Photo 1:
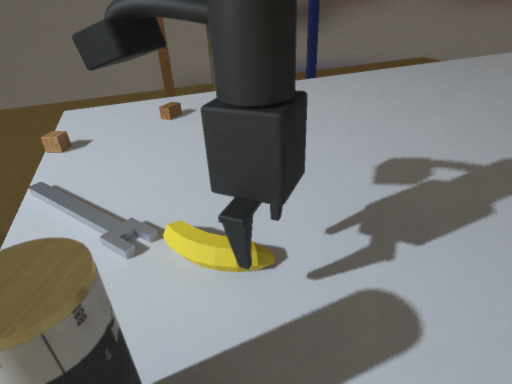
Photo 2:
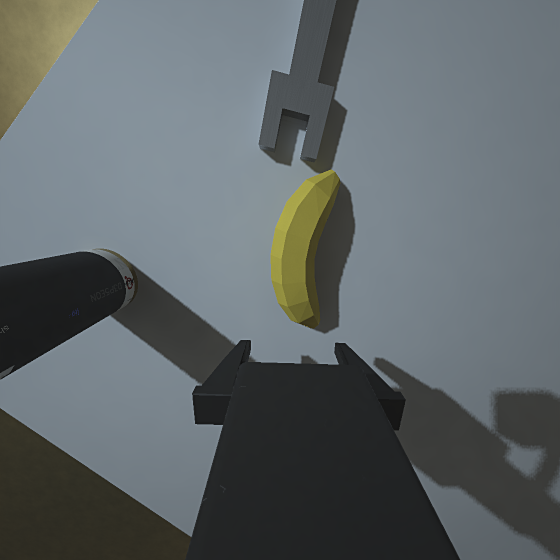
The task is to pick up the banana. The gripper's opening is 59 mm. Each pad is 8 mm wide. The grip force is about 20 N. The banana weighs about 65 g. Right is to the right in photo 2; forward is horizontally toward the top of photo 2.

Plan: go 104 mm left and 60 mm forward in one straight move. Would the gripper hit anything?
Yes.
